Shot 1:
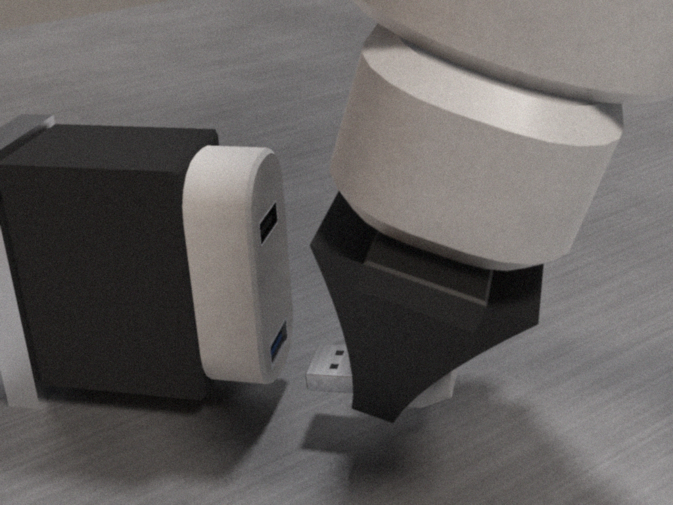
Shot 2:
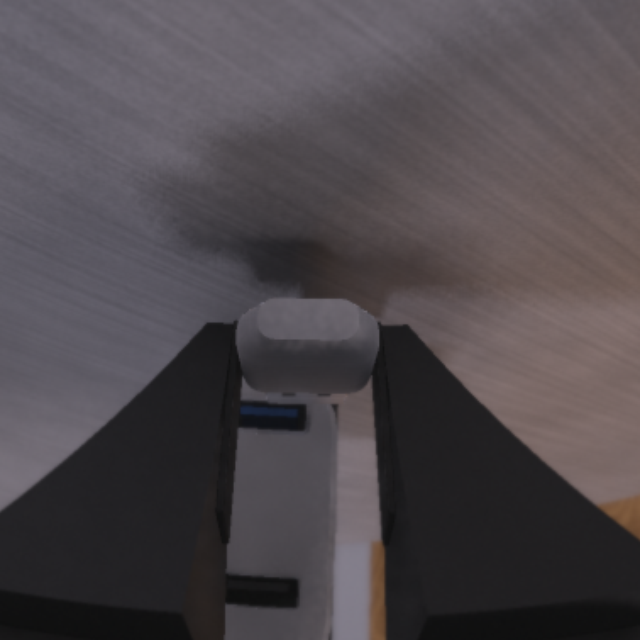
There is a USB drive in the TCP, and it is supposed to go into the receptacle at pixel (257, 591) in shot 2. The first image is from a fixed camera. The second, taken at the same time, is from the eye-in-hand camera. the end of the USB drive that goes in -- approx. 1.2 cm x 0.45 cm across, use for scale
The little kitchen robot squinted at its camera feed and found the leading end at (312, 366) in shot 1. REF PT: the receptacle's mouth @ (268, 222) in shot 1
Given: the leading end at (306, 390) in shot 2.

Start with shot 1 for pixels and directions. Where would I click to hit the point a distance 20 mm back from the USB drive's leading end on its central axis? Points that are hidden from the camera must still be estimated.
(402, 371)
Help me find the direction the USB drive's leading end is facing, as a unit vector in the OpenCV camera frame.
[-0.97, -0.02, 0.25]
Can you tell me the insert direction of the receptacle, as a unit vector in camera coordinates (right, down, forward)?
[-0.97, -0.06, 0.22]
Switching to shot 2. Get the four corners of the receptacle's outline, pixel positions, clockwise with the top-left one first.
(218, 573), (298, 578), (297, 608), (216, 603)
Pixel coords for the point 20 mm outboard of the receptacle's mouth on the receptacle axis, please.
(248, 583)
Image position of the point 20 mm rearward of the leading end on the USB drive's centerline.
(307, 349)
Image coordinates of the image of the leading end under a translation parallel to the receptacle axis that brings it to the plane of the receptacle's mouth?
(305, 408)
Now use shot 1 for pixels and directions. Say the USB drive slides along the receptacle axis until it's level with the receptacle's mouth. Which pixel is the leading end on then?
(271, 363)
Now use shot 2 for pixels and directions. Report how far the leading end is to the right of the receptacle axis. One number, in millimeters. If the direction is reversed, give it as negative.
7.3
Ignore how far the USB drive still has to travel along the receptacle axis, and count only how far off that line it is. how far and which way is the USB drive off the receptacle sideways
7.3 mm right
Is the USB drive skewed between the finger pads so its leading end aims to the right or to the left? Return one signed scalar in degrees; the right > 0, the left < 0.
0
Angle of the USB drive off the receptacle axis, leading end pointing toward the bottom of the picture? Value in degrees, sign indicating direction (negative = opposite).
-2
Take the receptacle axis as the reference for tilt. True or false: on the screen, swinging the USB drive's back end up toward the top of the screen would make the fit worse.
False
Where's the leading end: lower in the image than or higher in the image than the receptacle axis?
higher
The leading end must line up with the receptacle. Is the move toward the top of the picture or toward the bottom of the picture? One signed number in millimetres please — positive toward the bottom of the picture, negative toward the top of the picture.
31.3
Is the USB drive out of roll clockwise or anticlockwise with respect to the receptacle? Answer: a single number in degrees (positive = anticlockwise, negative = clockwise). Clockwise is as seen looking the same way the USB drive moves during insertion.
2
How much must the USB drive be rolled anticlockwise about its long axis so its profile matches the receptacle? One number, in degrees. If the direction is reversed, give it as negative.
-2
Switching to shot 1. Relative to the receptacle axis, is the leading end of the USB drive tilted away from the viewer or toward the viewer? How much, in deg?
1° away
